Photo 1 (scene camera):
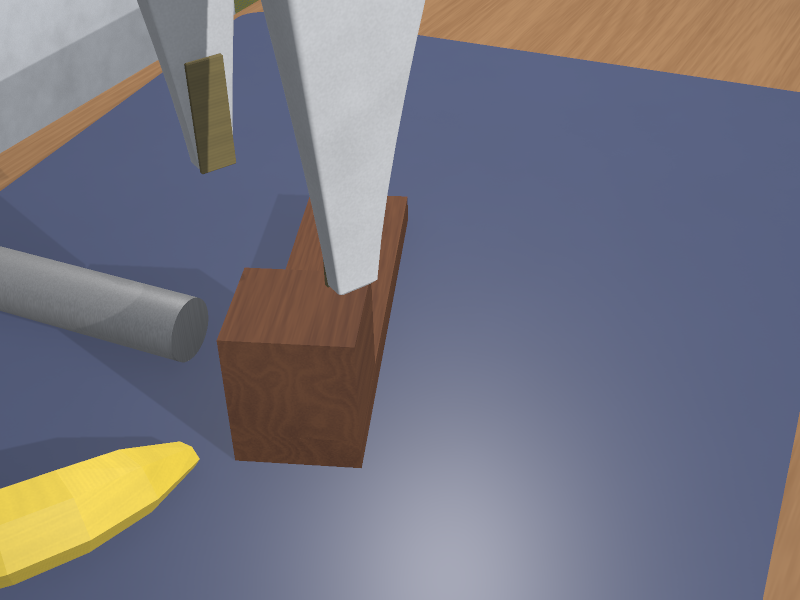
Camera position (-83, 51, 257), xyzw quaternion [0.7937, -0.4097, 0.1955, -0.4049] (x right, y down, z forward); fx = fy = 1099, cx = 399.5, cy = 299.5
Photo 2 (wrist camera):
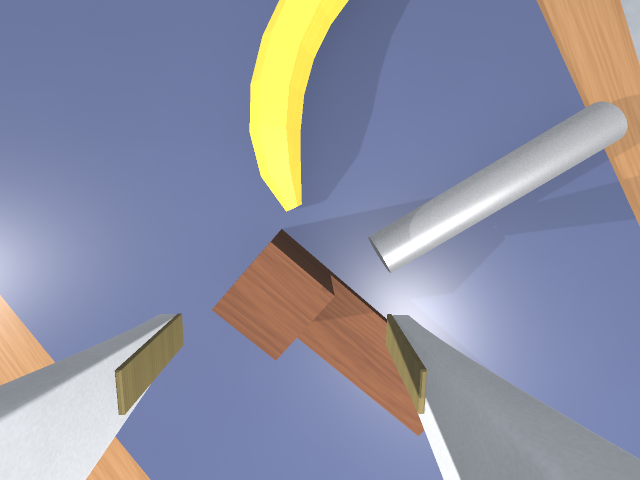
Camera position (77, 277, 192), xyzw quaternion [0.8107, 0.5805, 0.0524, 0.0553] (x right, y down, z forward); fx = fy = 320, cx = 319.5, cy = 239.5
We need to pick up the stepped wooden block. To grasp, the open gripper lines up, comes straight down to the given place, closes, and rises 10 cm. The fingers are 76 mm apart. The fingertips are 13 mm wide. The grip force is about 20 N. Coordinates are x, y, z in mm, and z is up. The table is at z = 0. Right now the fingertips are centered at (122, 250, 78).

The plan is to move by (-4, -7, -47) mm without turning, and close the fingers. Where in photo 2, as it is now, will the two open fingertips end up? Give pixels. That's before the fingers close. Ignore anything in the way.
(205, 287) and (351, 288)

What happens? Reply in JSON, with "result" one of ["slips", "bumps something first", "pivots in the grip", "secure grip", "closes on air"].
{"result": "secure grip"}
